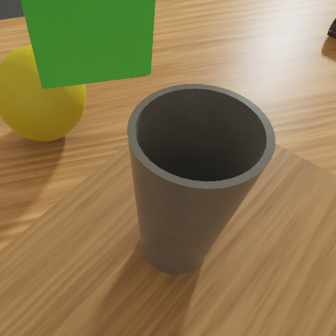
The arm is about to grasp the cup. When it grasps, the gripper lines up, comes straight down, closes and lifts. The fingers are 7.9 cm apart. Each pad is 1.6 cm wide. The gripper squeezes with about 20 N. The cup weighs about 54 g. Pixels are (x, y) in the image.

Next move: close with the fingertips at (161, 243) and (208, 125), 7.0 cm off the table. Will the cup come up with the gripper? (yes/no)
yes
